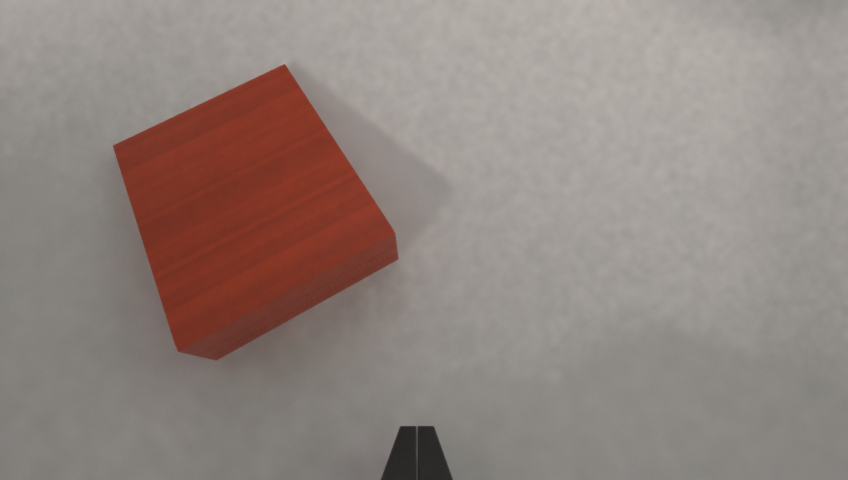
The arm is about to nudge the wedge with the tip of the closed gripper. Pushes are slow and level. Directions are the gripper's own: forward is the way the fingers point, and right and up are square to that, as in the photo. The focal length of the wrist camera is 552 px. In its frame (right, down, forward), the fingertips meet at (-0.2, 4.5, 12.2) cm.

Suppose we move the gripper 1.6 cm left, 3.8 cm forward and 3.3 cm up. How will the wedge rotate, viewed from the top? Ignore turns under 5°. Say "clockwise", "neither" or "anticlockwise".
anticlockwise
